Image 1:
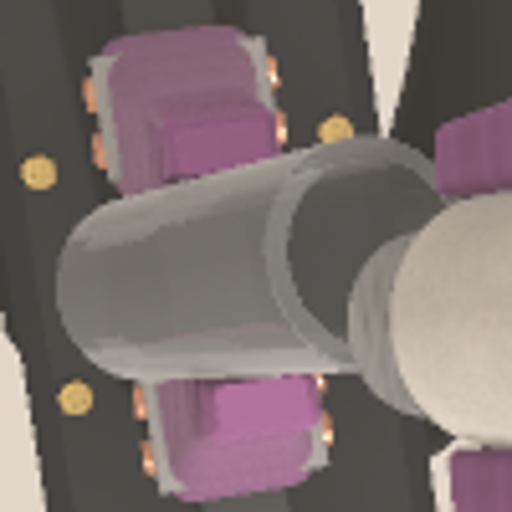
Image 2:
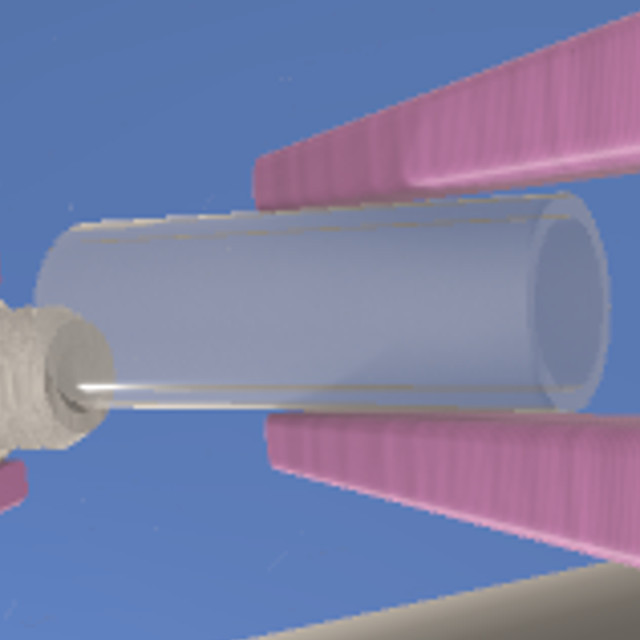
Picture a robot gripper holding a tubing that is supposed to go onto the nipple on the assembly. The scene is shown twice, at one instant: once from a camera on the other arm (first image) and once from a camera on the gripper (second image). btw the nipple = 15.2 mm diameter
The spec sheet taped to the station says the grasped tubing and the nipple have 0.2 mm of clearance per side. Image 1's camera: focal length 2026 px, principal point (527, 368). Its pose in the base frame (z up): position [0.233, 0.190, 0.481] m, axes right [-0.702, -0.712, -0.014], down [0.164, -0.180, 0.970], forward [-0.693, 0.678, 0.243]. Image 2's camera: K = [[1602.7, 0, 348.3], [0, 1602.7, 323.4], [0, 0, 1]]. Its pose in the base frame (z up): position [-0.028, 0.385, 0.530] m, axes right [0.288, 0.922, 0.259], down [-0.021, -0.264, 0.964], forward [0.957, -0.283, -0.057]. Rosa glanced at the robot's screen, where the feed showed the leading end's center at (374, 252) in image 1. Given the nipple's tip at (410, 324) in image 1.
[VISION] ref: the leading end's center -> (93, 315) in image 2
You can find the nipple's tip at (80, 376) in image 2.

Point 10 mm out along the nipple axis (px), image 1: (354, 327)
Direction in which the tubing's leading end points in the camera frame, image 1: [0.51, -0.02, -0.86]
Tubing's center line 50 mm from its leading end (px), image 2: (533, 303)
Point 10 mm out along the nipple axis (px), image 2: (159, 374)
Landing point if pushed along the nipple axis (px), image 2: (89, 315)
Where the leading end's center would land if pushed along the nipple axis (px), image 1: (377, 252)
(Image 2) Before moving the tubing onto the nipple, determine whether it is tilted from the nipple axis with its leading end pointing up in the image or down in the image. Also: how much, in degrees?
Up, 1°
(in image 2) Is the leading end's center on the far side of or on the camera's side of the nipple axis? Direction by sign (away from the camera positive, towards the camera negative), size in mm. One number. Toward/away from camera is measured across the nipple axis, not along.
2.0
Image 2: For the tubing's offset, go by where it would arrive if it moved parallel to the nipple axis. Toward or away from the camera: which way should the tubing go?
Toward the camera
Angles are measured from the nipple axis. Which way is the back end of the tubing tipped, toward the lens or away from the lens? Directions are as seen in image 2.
Toward the lens
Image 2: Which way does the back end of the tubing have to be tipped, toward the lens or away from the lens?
Away from the lens
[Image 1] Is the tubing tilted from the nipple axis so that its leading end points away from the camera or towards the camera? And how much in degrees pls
Towards, 2°
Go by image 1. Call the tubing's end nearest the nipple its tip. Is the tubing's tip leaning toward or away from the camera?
It's leaning toward the camera.
